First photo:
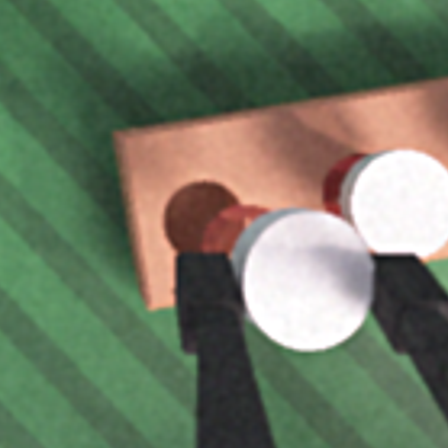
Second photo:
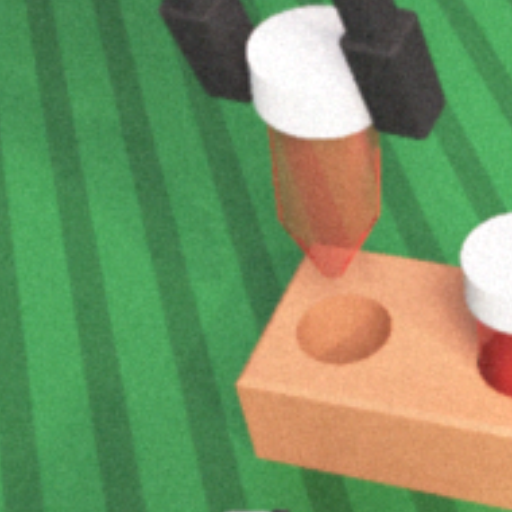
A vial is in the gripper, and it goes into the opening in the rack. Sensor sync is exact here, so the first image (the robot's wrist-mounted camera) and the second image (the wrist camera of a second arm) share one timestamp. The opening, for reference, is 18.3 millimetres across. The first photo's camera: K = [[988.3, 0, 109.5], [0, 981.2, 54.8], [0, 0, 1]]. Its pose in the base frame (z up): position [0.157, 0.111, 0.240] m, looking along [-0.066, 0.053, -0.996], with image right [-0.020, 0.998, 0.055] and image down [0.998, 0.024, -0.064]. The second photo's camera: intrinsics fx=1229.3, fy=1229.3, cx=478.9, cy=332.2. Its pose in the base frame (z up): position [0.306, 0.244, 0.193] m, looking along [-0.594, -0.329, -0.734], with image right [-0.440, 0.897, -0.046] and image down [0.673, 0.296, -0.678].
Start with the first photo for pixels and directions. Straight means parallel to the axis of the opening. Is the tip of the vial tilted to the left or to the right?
The tip is tilted to the left.

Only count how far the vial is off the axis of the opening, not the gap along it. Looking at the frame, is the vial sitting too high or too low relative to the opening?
Too low

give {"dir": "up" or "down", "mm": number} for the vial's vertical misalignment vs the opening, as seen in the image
{"dir": "down", "mm": 1.9}

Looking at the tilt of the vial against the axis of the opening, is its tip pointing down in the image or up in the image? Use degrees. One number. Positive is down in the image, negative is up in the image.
0

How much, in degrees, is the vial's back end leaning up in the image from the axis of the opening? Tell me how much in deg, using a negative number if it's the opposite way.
0

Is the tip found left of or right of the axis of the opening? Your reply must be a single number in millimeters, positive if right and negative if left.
1.3

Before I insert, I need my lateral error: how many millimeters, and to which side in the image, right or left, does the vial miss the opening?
1.3 mm, right
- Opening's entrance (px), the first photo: (204, 221)
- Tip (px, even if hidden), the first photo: (223, 240)
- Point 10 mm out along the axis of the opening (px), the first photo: (211, 226)
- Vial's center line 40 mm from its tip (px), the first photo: (292, 271)
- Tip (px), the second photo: (332, 269)
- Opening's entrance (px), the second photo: (344, 328)
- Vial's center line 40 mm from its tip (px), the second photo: (321, 92)
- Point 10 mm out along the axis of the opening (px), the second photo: (337, 291)
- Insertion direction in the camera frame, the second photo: [0.05, 0.68, 0.73]
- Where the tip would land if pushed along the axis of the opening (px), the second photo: (345, 337)
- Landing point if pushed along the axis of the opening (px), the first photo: (209, 230)

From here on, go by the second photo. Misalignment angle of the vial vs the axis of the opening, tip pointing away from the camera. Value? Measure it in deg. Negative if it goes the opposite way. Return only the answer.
4

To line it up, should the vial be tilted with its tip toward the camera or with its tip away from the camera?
Tilt it 4° with its tip toward the camera.
